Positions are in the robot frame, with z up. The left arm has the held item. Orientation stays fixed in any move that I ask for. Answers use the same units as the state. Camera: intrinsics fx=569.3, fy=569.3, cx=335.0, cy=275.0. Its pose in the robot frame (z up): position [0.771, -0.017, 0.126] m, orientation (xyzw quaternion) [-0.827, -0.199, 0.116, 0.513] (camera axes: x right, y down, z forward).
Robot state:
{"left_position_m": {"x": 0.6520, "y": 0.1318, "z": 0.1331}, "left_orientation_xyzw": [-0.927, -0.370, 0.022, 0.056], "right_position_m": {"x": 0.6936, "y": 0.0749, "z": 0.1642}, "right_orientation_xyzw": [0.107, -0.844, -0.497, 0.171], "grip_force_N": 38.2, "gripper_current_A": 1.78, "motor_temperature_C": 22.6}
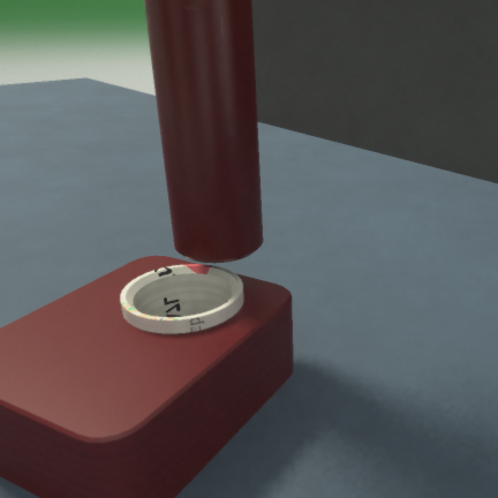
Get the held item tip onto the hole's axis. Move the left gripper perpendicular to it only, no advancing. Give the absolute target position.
{"x": 0.6509, "y": 0.1121, "z": 0.1331}
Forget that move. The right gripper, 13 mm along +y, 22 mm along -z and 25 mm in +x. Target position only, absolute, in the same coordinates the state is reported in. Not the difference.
{"x": 0.7186, "y": 0.0879, "z": 0.1422}
